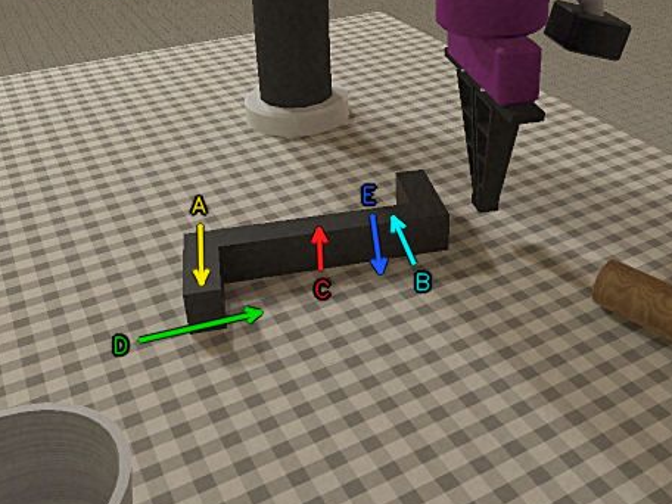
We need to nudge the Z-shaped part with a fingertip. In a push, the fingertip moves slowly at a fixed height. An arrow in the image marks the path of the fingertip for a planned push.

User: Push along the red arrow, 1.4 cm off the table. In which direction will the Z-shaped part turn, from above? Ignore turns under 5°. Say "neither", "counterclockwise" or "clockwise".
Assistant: neither
